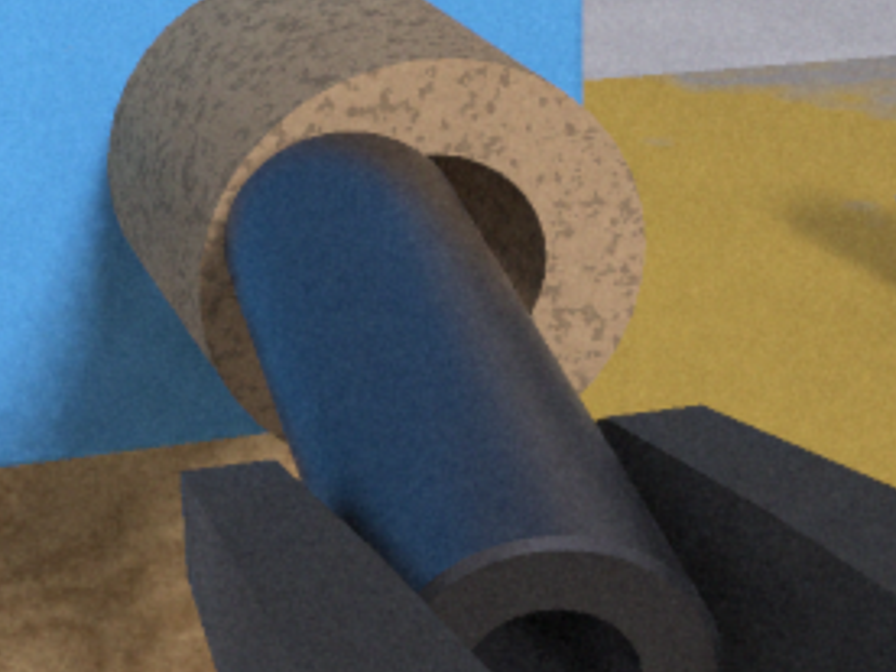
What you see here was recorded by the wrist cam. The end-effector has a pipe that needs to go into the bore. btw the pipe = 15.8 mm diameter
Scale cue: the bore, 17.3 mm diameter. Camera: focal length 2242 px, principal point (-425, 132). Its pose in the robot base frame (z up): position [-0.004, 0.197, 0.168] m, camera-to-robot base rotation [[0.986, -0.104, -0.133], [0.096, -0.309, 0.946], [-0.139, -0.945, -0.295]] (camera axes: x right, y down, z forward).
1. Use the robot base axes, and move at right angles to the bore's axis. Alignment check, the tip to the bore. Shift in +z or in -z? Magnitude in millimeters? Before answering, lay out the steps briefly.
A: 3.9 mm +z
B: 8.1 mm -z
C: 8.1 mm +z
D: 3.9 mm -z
Move right ≈ 6.3 mm, along [0.99, 0.10, -0.14]
Move down in the image ≈ 3.0 mm, along [-0.14, -0.01, -0.99]
z: 6.3 × -0.14 + 3.0 × -0.99 = -3.9 mm
Answer: D

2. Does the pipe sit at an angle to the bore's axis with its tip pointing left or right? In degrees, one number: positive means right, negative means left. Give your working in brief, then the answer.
Tip at (341, 237)
30 mm back along its center line: (446, 461)
If it were straight, that would be at (517, 421)
The difference has a component of 63.4 px left
At about 17.85 px/mm, that's 63.4 / 17.85 = 3.6 mm
Its tail end leans asin(3.6 / 30) = 7° that way, so its tip points right
Answer: 7

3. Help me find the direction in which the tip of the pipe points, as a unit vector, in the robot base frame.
[0.03, 1.00, 0.07]

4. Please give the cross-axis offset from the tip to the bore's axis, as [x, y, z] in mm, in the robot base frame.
[5.8, 0.6, -3.9]

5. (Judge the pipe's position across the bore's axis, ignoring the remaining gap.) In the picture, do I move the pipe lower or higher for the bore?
Move it lower in the picture.

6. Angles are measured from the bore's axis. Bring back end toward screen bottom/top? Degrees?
Toward screen top, 5°

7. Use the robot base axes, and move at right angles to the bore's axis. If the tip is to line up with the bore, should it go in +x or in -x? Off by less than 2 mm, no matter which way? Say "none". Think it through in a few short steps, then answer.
Move right ≈ 6.3 mm, along [0.99, 0.10, -0.14]
Move down in the image ≈ 3.0 mm, along [-0.14, -0.01, -0.99]
x: 6.3 × 0.99 + 3.0 × -0.14 = 5.8 mm
Answer: +x

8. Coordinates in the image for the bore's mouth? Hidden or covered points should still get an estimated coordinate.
(421, 272)

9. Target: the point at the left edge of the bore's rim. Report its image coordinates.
(297, 272)

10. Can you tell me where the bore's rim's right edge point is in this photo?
(545, 272)

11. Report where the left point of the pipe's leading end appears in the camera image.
(223, 231)

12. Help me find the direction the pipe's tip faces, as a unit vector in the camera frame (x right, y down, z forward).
[0.12, -0.38, 0.92]

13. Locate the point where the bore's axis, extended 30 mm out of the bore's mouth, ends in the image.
(612, 461)

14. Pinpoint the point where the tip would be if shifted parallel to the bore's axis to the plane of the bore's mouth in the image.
(335, 231)

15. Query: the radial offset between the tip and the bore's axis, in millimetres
7.0
